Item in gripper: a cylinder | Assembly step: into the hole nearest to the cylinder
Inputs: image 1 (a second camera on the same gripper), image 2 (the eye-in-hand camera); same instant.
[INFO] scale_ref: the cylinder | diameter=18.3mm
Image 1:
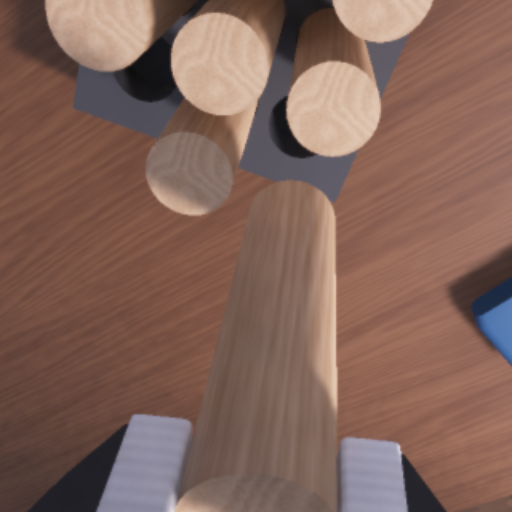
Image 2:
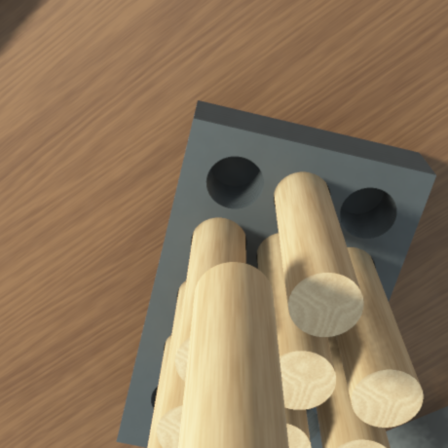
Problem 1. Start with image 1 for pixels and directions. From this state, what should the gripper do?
It's lined up and straight, so slide it straight in.
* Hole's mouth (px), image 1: [301, 126]
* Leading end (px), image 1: [291, 221]
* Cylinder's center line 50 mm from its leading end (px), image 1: [273, 379]
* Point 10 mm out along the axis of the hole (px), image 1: [300, 138]
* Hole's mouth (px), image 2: [235, 182]
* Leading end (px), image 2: [233, 296]
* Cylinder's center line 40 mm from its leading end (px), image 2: [233, 440]
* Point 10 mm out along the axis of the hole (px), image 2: [234, 196]
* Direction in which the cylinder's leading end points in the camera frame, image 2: [0.00, -0.28, 0.96]
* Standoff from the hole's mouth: 61.5 mm
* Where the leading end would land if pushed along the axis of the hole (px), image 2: [235, 182]
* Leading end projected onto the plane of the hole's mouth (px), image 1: [300, 126]
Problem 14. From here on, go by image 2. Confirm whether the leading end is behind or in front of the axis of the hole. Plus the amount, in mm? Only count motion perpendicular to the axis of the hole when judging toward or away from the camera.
0.0 mm
